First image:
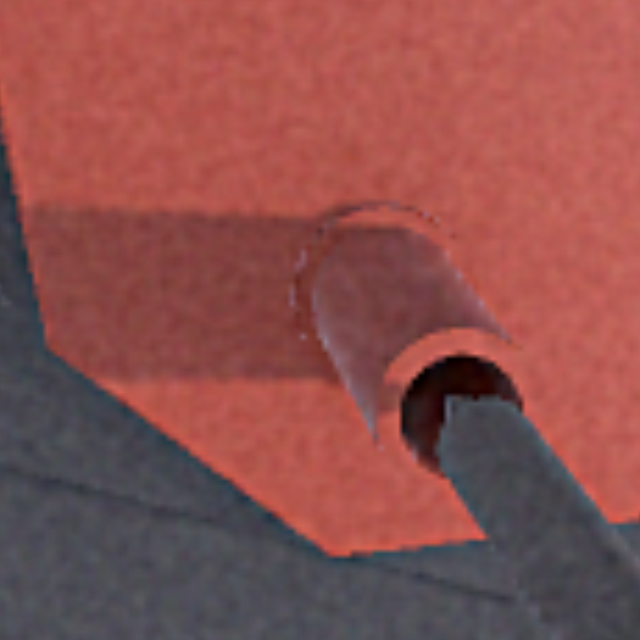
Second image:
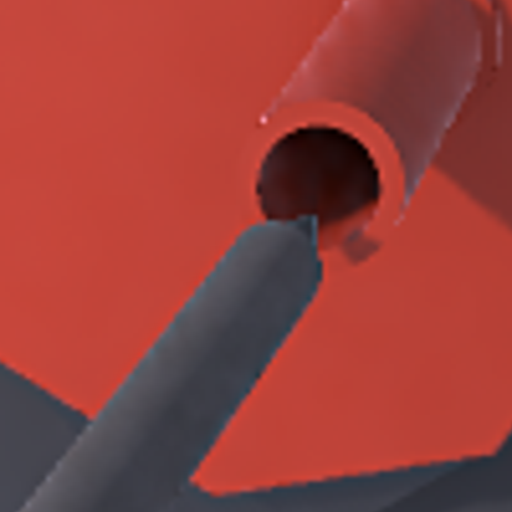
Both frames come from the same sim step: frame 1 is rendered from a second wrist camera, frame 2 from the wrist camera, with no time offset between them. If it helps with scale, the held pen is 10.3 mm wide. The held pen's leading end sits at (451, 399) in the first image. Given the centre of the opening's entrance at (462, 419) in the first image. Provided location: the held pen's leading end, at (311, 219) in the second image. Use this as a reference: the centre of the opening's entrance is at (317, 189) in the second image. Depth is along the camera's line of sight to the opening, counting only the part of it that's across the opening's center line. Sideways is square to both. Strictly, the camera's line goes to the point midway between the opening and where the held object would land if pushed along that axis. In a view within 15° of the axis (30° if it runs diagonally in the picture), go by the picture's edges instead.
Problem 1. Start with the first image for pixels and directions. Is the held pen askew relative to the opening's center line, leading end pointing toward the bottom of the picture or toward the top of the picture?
Up
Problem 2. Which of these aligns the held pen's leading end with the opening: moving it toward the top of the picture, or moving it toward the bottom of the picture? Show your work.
Leading end at (451, 399), opening at (462, 419)
Gap along the axis ≈ 1.2 mm
Pushed straight in, it lands at (449, 395)
Its miss has a component of 24.6 px toward the top of the picture
Scale that way ≈ 9.43 px/mm
Offset = 24.6 / 9.43 = 2.6 mm
Final answer: Down
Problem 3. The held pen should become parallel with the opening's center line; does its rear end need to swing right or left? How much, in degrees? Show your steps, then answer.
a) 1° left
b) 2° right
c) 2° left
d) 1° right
Leading end at (451, 399)
50 mm back along its center line: (588, 588)
If it were straight, that would be at (566, 577)
The difference has a component of 21.5 px right
At about 11.06 px/mm, that's 21.5 / 11.06 = 1.9 mm
Its rear end leans asin(1.9 / 50) = 2° that way, so its leading end points left
Final answer: c
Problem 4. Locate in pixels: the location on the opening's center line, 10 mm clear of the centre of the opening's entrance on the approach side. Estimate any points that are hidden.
(482, 449)
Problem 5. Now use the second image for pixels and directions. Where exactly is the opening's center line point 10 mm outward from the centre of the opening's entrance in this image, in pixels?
(294, 226)
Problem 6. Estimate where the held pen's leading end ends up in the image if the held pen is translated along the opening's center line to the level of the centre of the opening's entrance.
(314, 214)
